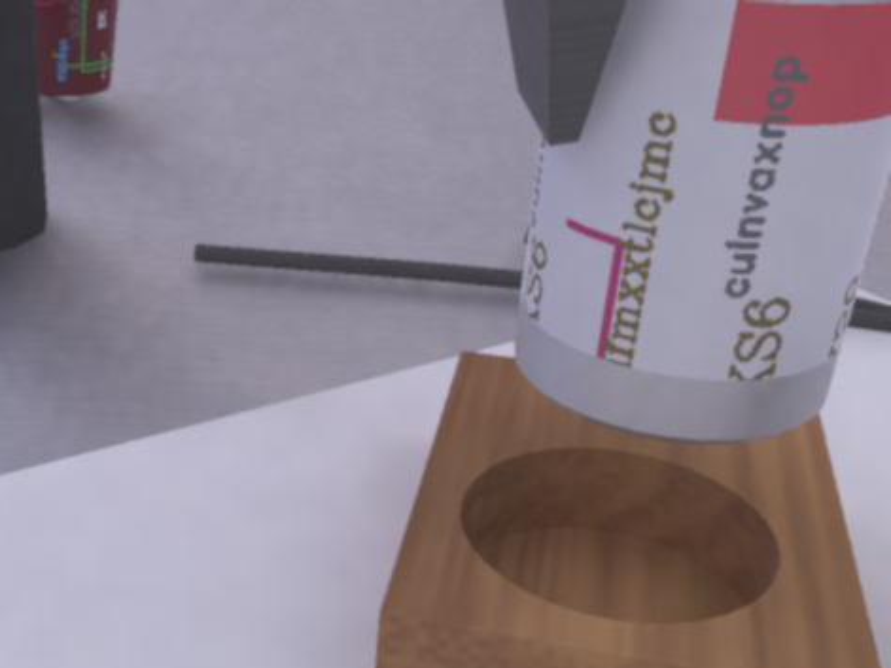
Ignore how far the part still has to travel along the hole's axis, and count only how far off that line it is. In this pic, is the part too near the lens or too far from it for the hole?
Too far

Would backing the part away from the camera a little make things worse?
Yes

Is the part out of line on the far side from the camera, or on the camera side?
On the far side from the camera, 15 mm.

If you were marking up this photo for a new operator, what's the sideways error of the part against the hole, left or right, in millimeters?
Right, 3 mm
